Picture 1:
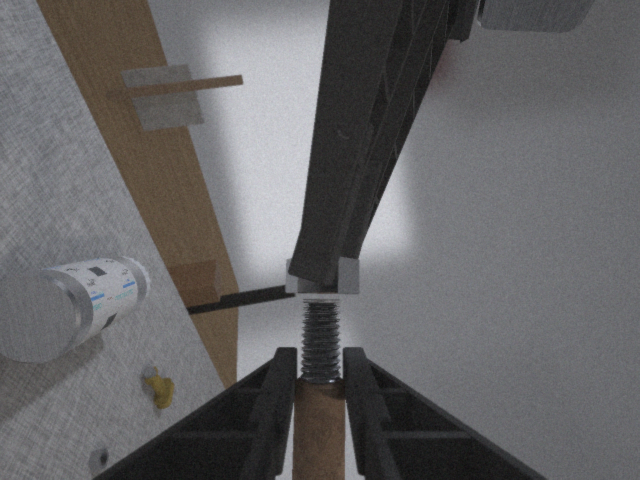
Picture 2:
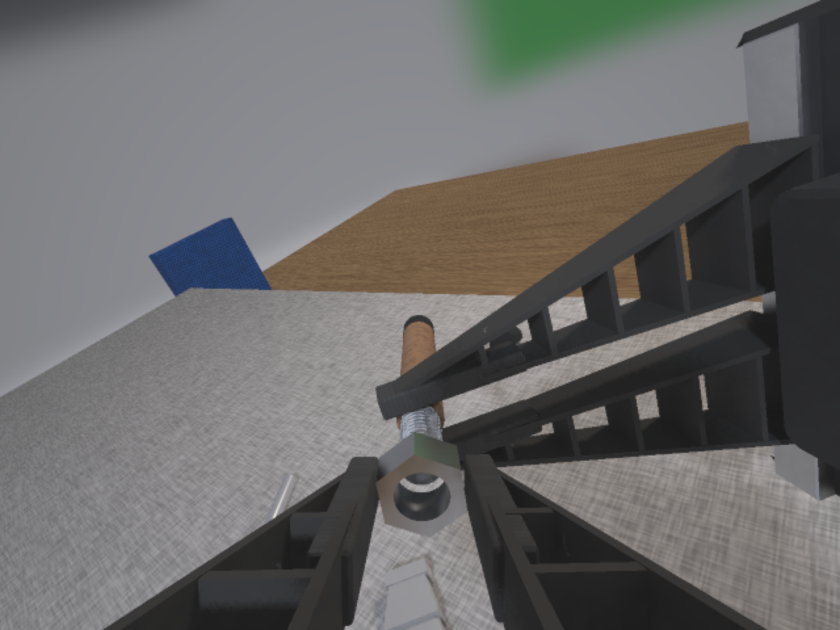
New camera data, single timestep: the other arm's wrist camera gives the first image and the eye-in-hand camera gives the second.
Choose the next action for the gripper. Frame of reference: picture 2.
It's lined up and straight, so guide it straight on.
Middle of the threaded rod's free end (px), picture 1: (321, 298)
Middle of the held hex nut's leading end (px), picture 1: (321, 293)
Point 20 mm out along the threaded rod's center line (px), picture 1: (323, 219)
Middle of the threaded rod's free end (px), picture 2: (421, 466)
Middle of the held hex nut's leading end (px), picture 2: (421, 470)
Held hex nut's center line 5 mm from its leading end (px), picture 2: (421, 485)
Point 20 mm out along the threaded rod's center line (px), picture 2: (423, 537)
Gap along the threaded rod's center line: 0.13 cm
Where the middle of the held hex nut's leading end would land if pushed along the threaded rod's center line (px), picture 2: (421, 466)
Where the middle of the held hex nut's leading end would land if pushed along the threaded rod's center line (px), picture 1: (321, 298)

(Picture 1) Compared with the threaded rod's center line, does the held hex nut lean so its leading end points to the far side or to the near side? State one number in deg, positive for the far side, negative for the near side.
0

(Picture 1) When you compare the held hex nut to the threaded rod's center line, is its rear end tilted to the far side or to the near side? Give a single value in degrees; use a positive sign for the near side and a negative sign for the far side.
0

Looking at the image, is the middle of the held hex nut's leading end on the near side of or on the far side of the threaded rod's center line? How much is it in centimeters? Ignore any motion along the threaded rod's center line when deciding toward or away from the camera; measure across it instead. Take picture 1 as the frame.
0.00 cm
